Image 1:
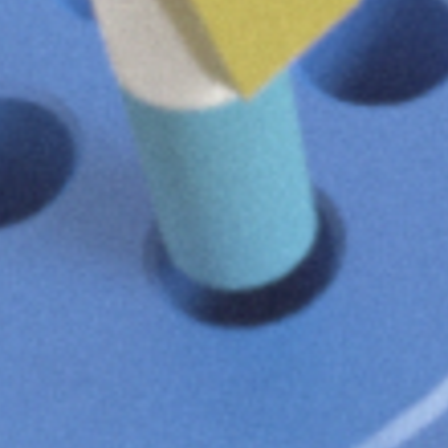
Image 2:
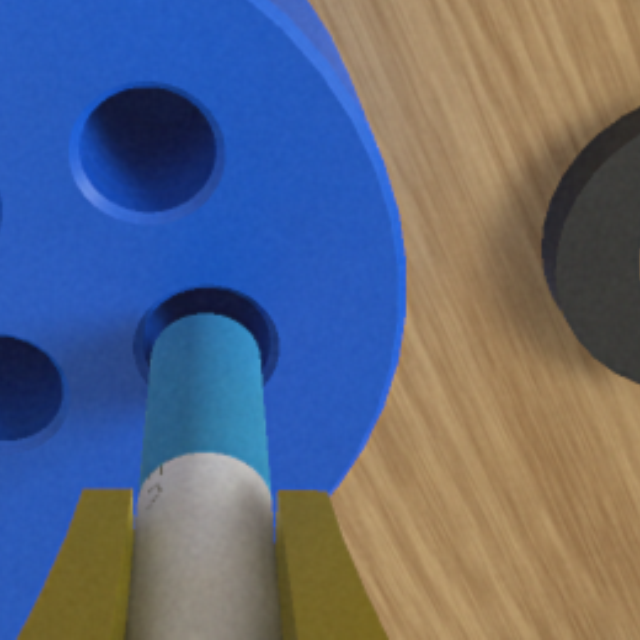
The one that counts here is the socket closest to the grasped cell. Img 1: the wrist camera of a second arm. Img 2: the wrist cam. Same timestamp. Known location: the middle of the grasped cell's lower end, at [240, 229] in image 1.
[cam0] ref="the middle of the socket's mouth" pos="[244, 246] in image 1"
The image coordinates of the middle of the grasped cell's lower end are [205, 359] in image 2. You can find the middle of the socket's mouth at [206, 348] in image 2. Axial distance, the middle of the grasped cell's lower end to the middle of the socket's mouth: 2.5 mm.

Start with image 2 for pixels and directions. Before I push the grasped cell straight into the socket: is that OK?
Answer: Yes. It's lined up and straight, so slide it straight in.
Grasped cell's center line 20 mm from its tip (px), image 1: [206, 86]
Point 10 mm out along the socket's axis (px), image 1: [227, 180]
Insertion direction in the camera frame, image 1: [0.06, 0.53, 0.85]
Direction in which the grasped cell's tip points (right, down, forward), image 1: [0.05, 0.53, 0.85]
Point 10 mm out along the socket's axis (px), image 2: [206, 398]
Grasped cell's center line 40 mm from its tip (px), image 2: [203, 631]
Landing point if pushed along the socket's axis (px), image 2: [205, 347]
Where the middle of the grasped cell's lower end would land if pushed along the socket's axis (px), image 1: [244, 245]
